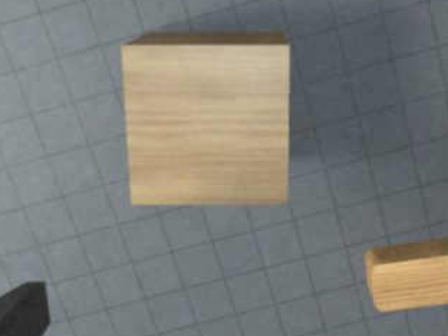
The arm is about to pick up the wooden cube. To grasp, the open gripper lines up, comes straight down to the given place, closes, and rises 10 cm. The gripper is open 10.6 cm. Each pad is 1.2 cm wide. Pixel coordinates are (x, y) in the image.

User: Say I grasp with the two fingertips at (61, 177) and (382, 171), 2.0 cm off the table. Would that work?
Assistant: Yes
